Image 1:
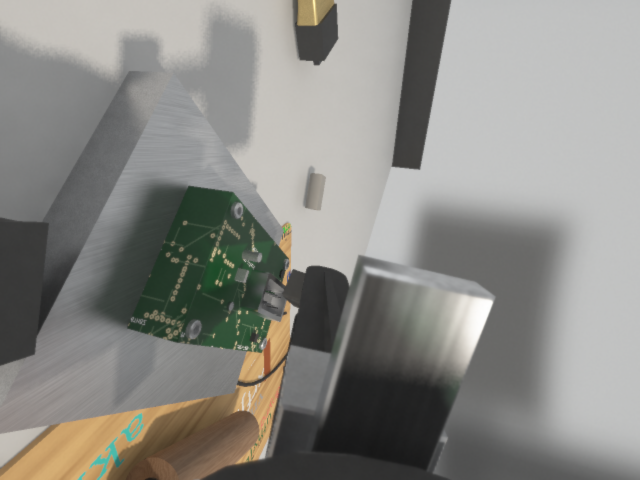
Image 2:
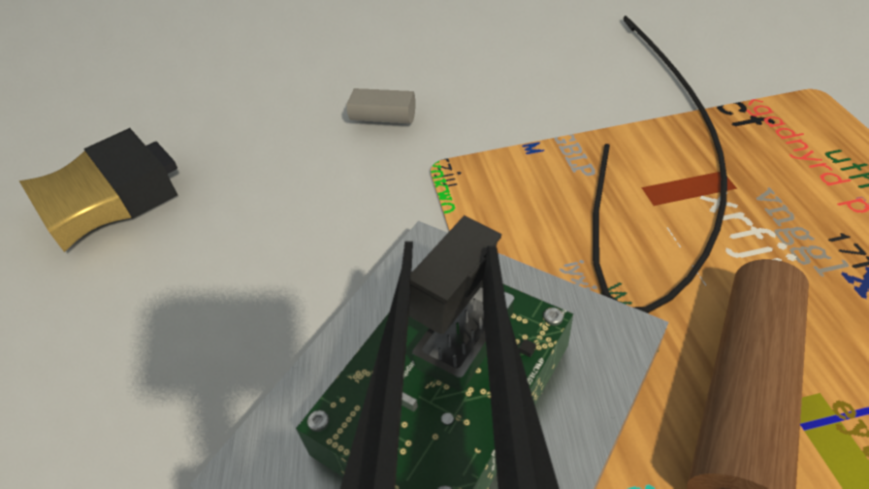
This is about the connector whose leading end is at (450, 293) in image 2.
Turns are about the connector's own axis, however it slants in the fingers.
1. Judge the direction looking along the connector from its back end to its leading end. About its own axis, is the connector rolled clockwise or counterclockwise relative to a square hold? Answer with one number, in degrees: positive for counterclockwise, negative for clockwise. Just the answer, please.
-31.4

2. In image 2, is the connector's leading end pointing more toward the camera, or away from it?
away
